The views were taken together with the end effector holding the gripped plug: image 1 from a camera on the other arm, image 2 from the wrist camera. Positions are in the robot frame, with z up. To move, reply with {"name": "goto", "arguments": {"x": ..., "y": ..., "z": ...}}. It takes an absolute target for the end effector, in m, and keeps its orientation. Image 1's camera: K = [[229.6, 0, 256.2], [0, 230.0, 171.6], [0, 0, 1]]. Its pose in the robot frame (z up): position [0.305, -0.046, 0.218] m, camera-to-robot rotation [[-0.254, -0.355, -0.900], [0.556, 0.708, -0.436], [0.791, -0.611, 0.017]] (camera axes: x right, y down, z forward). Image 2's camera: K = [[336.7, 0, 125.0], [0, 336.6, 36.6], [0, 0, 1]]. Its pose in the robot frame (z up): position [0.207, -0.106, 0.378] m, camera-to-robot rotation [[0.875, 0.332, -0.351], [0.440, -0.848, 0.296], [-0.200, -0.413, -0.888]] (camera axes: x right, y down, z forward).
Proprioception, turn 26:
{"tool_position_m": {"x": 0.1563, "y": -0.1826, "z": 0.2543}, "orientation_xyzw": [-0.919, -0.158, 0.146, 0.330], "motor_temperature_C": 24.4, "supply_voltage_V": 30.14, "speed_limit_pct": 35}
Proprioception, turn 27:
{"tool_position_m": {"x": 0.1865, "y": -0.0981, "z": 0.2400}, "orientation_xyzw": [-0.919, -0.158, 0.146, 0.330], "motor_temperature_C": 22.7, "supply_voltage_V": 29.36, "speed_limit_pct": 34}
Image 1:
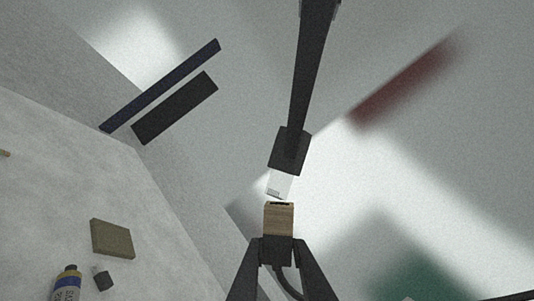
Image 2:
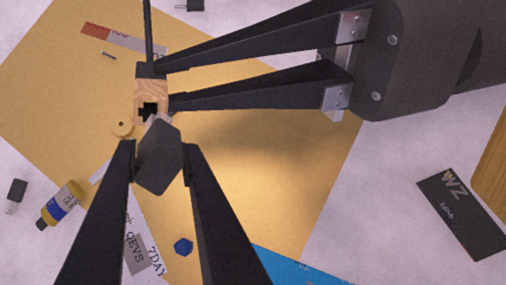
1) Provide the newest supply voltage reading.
29.36 V

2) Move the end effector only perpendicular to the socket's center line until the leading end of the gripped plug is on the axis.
{"name": "goto", "arguments": {"x": 0.1823, "y": -0.0981, "z": 0.2426}}

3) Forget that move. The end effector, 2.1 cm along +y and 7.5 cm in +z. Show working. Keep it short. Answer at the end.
Now at {"x": 0.1865, "y": -0.0981, "z": 0.2400}
Move by {"x": 0.0000, "y": 0.0210, "z": 0.0750}
x: 0.1865 + 0.0000 = 0.1865
y: -0.0981 + 0.0210 = -0.0771
z: 0.2400 + 0.0750 = 0.3150
Answer: {"name": "goto", "arguments": {"x": 0.1865, "y": -0.0771, "z": 0.3150}}
